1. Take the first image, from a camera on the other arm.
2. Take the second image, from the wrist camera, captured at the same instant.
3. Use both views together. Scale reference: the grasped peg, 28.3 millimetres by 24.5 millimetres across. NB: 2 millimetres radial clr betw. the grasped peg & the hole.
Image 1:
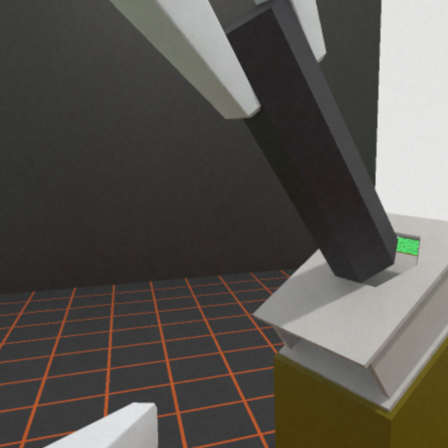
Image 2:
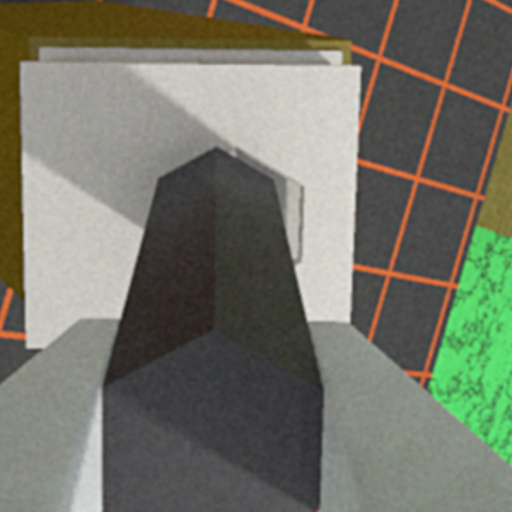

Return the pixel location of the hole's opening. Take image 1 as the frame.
(381, 257)
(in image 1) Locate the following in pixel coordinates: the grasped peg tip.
(366, 258)
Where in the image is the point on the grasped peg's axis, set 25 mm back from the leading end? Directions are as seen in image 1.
(340, 207)
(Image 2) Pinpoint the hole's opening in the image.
(234, 223)
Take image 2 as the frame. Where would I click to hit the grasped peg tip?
(215, 211)
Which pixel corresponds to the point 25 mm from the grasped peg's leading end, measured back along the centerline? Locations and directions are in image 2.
(215, 250)
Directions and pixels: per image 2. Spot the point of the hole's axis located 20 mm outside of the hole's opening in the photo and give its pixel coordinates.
(239, 256)
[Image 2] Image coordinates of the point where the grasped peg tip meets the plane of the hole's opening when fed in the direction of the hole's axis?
(215, 207)
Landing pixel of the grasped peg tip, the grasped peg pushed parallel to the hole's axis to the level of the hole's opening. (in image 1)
(368, 262)
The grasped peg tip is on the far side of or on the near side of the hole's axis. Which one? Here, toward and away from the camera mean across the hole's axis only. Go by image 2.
near side
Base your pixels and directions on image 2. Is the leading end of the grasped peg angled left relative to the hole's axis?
no
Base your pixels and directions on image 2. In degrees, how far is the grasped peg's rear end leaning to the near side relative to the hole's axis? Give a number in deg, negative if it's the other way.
1
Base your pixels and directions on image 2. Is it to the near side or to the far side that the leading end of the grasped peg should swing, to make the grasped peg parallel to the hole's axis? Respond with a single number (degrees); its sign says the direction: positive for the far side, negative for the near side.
-1
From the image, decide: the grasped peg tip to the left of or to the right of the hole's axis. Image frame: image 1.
left
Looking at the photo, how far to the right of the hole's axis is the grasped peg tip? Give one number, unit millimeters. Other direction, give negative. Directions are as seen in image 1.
-5.4
